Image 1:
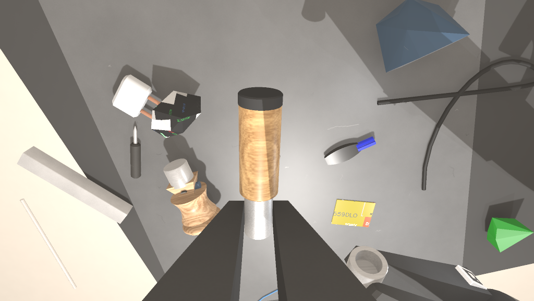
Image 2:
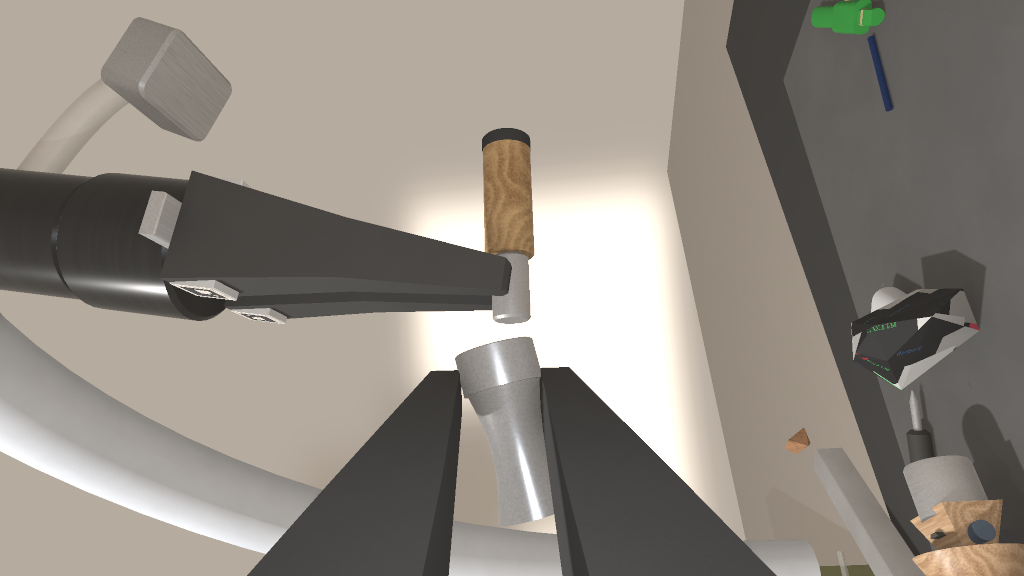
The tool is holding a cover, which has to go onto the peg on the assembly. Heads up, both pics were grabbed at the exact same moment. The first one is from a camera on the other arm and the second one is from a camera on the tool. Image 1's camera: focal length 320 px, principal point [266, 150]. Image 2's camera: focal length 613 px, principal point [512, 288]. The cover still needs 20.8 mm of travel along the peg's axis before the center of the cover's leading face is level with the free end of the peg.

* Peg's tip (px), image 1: [258, 232]
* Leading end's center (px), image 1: [368, 261]
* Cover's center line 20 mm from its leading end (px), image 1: [360, 280]
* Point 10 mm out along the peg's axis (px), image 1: [257, 246]
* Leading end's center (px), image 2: [493, 348]
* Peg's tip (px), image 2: [511, 320]
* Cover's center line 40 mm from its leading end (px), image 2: [532, 497]
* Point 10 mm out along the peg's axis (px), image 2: [512, 346]
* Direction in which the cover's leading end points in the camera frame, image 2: [-0.25, -0.94, 0.23]
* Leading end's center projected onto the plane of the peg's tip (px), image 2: [492, 274]
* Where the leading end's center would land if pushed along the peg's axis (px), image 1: [374, 232]

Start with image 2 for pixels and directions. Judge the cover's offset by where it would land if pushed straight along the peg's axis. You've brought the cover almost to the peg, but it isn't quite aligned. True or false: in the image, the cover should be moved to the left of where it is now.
False

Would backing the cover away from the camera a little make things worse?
No

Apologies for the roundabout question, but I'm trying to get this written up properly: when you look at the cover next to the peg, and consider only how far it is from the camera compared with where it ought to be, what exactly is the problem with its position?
It's too close to the camera

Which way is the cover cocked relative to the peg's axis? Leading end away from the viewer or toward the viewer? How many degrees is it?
Toward, 1 deg

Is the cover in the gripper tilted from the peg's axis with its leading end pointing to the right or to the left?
Left

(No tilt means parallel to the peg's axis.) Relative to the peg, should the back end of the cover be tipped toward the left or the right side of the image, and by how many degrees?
Toward the left side, 13 degrees
